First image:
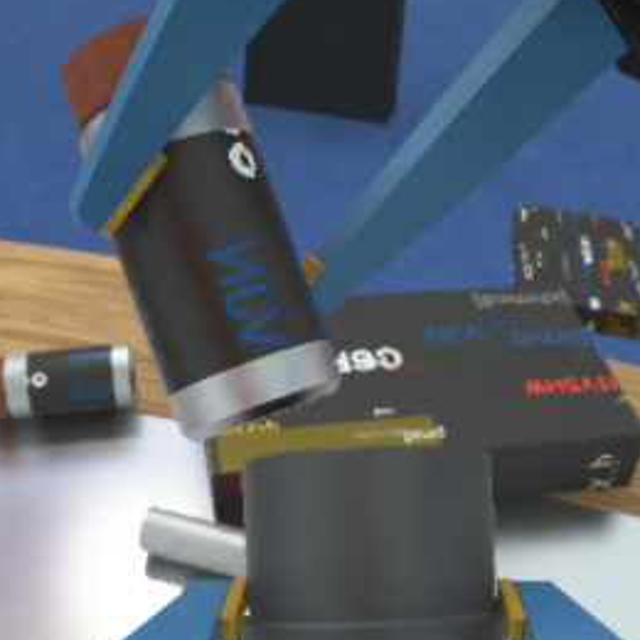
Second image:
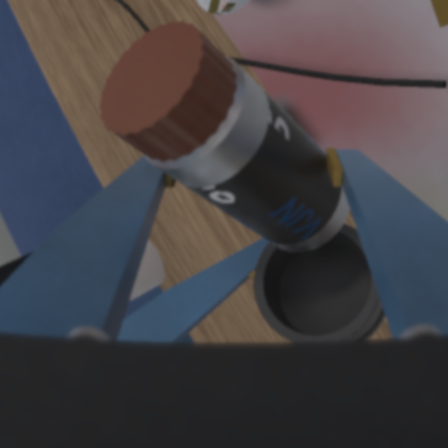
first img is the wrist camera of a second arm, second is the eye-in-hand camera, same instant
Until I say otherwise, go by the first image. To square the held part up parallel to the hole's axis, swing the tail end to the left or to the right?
Right
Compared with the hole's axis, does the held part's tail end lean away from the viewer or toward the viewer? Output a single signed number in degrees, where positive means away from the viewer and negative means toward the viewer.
-8
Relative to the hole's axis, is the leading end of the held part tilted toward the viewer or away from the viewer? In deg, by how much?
8° away
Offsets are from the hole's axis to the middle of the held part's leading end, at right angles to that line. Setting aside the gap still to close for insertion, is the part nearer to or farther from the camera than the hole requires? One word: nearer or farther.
farther
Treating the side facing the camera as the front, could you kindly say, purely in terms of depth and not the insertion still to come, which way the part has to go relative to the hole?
Toward the front
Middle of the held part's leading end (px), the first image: [265, 417]
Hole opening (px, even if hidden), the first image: [366, 458]
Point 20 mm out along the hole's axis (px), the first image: [361, 334]
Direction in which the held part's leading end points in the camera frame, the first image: [0.33, 0.93, 0.17]
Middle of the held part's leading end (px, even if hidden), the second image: [308, 207]
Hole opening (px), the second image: [316, 281]
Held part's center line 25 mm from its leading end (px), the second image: [264, 171]
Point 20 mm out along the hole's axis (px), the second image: [304, 270]
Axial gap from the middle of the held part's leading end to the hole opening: 8.9 mm
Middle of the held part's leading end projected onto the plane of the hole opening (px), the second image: [313, 215]
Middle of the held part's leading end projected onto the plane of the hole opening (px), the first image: [267, 469]
